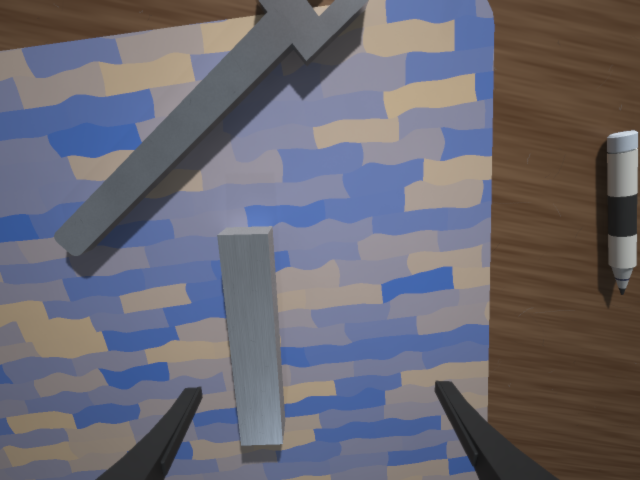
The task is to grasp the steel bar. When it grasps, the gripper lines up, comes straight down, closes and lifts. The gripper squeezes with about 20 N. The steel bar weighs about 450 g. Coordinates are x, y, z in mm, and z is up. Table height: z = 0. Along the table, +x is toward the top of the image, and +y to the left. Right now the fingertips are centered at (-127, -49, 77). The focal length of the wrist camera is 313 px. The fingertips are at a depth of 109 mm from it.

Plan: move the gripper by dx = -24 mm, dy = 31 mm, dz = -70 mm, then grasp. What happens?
It's held firmly, and lifts cleanly.

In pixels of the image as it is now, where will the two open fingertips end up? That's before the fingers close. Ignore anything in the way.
(193, 338) and (332, 335)

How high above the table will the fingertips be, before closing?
7 mm

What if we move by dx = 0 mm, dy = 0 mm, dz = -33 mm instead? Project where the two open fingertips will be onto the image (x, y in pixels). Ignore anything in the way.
(227, 337) and (407, 333)

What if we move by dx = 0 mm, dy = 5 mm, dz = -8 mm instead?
(195, 376) and (412, 370)

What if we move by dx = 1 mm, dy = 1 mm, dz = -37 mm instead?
(227, 331) and (403, 327)

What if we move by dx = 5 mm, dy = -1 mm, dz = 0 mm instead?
(204, 380) and (439, 374)
